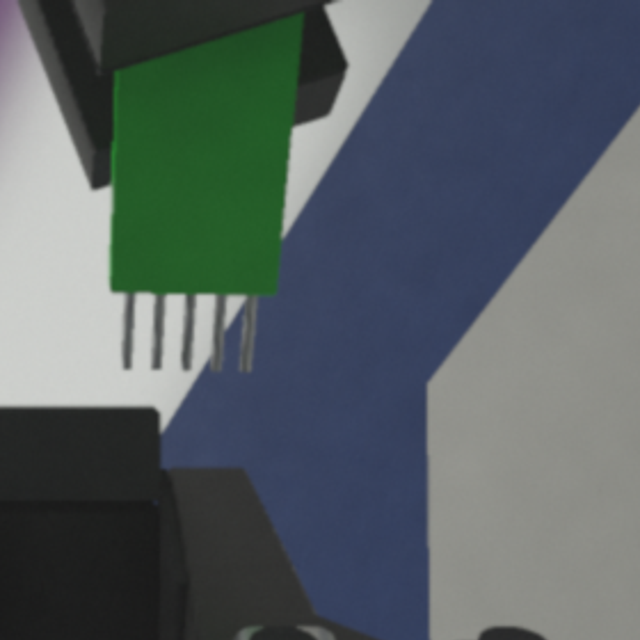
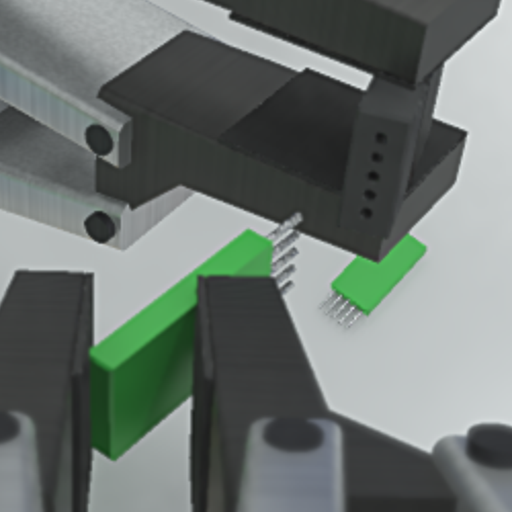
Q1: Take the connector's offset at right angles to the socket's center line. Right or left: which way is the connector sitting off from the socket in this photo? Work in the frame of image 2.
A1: left

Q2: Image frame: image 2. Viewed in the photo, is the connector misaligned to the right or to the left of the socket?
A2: Left

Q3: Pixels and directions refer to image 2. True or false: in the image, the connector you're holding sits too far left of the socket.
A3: True

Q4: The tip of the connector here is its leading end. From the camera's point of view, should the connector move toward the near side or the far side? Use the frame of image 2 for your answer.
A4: Toward the near side.

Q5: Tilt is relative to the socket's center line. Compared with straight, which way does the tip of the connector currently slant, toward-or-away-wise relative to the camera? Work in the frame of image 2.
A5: Toward the camera

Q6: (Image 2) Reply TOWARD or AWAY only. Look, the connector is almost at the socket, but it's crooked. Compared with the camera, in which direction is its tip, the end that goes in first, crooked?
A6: TOWARD

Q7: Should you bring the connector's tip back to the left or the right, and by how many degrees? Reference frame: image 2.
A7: The left, 19°

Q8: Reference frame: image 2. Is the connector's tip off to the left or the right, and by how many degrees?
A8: The right, 19°
